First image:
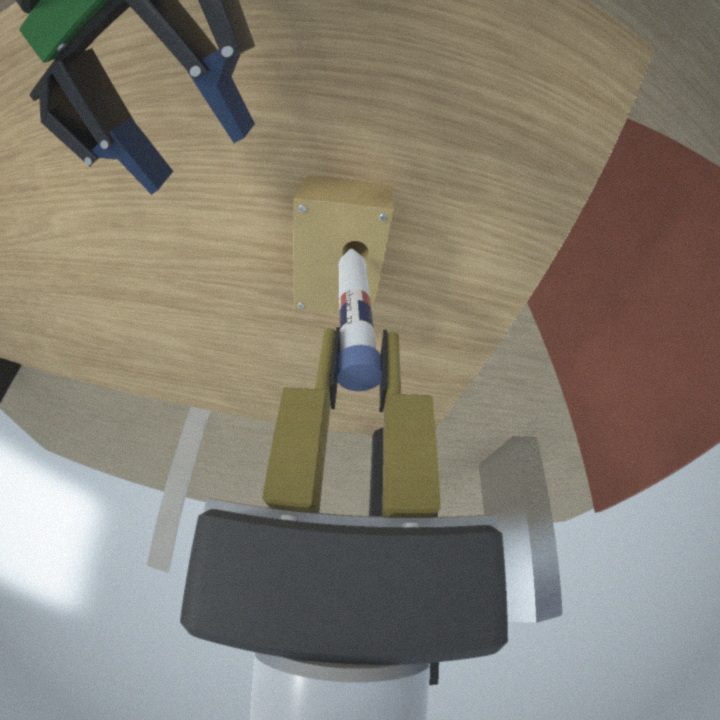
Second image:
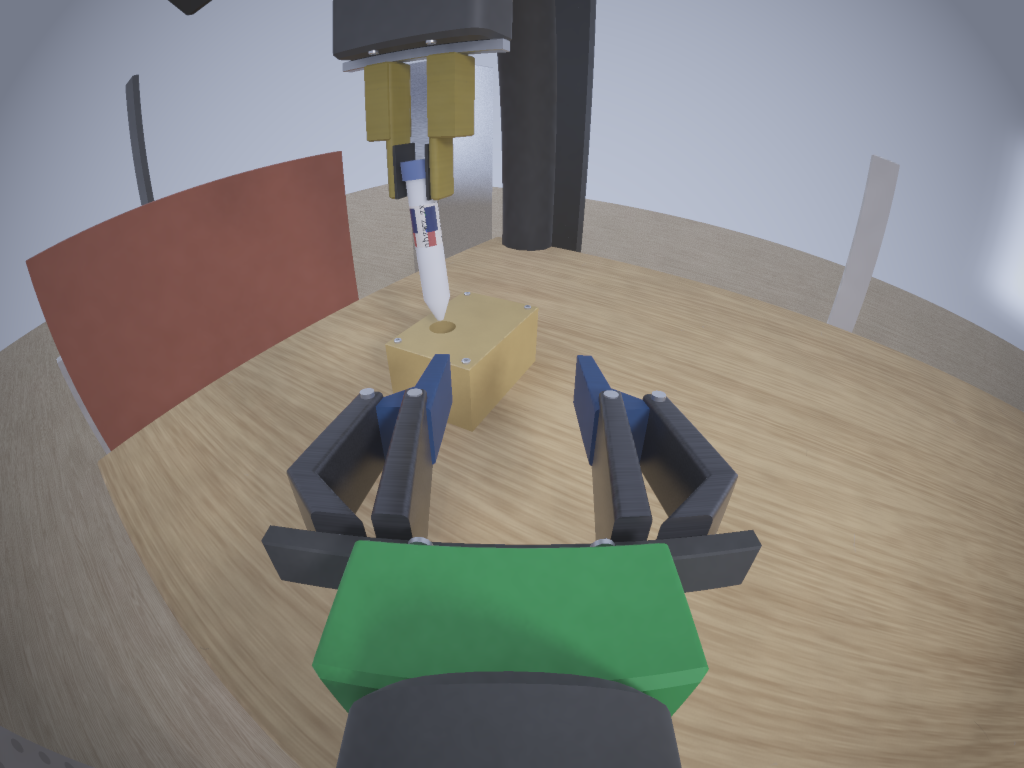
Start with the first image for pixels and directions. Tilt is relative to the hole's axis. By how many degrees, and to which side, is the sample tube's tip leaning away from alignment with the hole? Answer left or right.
6 degrees, left
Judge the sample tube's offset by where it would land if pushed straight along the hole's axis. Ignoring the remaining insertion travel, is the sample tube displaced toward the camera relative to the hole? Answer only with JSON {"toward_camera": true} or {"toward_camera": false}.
{"toward_camera": true}
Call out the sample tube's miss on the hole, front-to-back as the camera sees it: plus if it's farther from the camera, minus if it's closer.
-5 mm
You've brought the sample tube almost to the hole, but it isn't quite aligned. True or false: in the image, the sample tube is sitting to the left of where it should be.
True
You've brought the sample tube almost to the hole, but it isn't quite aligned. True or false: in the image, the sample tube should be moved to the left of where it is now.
False
